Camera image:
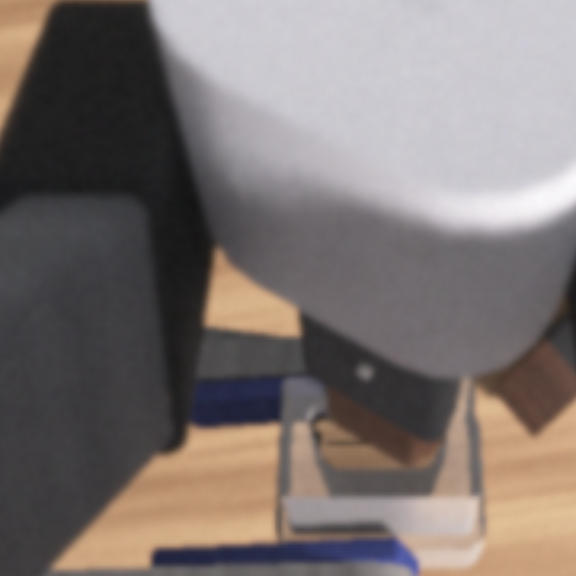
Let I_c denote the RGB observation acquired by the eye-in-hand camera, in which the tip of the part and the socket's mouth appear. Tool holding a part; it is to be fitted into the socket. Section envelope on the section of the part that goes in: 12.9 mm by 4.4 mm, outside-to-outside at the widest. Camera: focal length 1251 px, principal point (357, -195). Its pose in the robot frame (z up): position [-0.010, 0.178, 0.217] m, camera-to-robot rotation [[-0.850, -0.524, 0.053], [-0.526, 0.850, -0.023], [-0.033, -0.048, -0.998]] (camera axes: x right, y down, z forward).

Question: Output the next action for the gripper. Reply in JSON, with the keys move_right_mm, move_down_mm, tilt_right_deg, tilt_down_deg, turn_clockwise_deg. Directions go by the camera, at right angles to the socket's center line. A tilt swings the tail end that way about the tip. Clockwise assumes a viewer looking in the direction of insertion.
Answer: {"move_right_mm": 0.0, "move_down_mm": 0.1, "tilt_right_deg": -1, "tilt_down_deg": -2, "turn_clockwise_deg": -28}

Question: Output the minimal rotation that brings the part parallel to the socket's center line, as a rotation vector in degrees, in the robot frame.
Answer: [1, 2, 1]

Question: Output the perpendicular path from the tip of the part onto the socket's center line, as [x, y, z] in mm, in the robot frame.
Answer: [0.0, 0.1, 0.1]

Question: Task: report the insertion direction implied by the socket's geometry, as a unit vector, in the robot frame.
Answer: [-0.33, 0.53, -0.78]
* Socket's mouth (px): (379, 435)
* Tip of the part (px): (378, 425)
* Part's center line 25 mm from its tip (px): (380, 348)
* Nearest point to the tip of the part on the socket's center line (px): (378, 425)
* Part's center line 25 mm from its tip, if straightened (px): (376, 338)
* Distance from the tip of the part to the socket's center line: 0.1 mm
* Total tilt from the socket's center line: 2°
